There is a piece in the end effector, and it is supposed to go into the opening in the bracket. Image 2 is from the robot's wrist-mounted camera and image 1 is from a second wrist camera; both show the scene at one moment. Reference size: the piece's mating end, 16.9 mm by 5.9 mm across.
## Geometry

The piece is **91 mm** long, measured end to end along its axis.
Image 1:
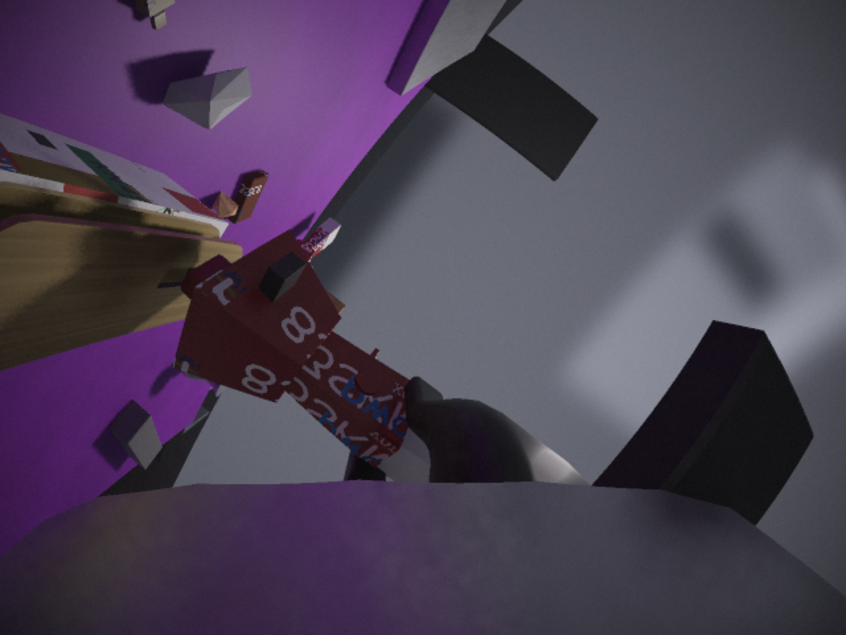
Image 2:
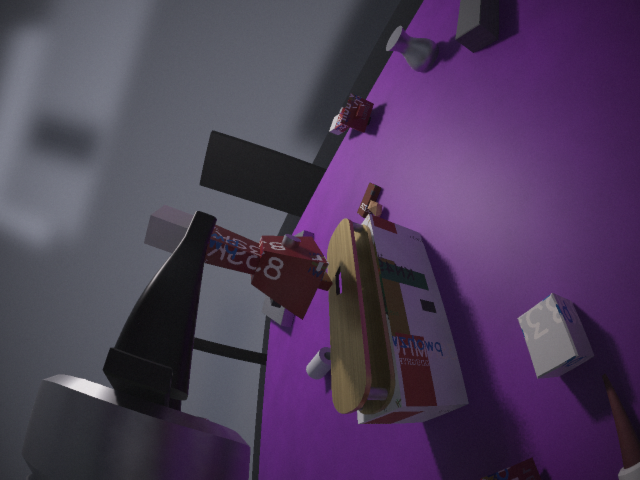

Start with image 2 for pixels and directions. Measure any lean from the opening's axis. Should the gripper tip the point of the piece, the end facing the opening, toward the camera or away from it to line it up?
Toward the camera
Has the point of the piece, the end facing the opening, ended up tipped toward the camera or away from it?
Away from it
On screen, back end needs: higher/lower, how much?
Lower, 2°
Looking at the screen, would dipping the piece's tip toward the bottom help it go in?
No
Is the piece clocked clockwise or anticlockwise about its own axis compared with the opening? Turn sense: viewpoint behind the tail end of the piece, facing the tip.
Anticlockwise
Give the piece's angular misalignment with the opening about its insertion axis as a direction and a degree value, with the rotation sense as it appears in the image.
anticlockwise 28 deg
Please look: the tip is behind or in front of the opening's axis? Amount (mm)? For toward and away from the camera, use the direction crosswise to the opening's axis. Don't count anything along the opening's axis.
Behind, 5.7 mm
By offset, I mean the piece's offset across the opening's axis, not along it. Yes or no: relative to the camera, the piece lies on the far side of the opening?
Yes
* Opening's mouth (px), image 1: (178, 277)
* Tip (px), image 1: (202, 269)
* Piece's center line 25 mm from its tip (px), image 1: (269, 327)
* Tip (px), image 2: (326, 281)
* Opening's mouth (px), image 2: (338, 281)
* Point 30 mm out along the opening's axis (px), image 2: (281, 266)
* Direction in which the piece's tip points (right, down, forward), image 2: [0.89, 0.32, 0.32]
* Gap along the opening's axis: 4.0 mm
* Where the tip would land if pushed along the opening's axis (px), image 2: (333, 282)
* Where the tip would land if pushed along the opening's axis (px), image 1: (192, 261)
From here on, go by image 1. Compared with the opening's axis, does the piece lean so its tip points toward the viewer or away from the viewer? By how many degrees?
Toward, 1°
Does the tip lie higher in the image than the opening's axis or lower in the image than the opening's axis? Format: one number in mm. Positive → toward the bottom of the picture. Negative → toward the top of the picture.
-5.7
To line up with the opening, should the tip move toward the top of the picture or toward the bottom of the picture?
Down
